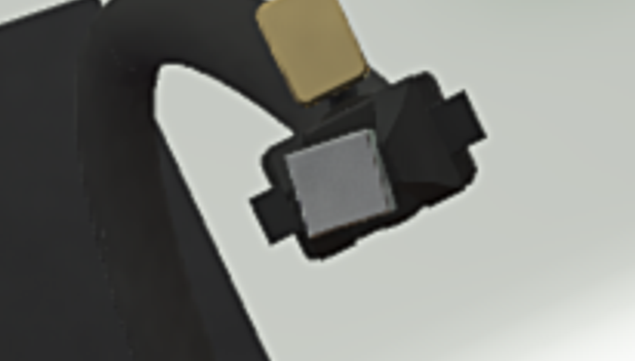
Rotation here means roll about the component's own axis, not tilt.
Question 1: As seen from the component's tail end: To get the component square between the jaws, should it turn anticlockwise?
No
